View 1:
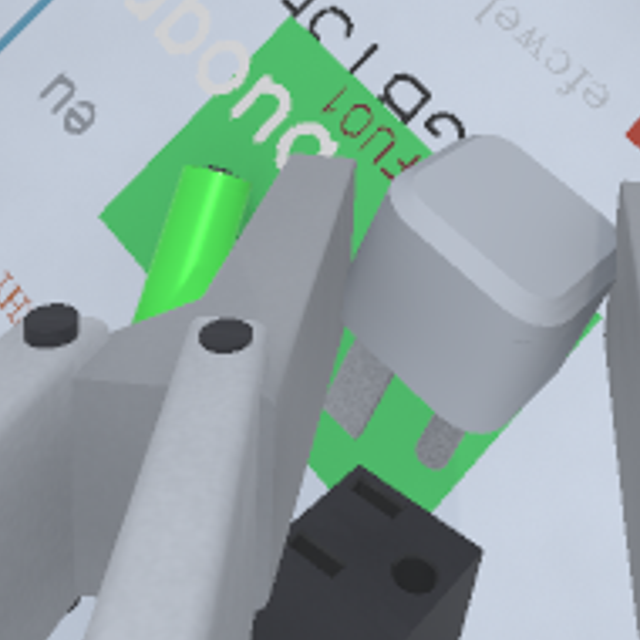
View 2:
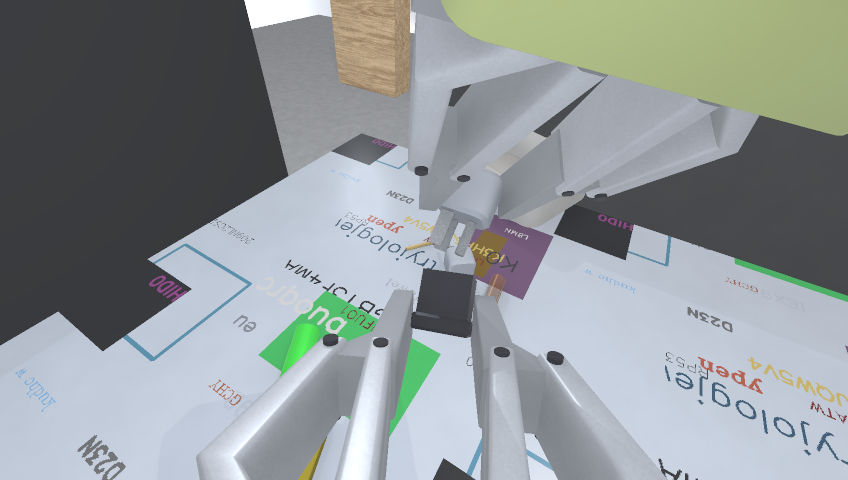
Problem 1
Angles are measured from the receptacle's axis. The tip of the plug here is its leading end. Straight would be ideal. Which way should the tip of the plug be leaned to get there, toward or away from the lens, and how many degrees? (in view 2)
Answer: Toward the lens, 3°
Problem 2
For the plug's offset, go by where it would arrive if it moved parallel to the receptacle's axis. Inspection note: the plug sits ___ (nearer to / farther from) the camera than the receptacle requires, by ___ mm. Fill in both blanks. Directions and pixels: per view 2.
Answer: Farther from, 8 mm
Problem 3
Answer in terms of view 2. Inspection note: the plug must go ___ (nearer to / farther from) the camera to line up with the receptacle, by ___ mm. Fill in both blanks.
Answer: Nearer to, 8 mm
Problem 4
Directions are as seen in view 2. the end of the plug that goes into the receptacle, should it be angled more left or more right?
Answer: right
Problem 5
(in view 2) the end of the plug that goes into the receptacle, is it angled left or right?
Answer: left
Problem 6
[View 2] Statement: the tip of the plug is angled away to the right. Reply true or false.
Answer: false
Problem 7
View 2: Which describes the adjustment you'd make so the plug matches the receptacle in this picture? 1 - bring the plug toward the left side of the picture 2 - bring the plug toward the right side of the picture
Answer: 2
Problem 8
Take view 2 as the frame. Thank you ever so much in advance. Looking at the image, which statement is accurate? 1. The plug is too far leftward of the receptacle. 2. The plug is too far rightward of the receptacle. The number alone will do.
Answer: 1
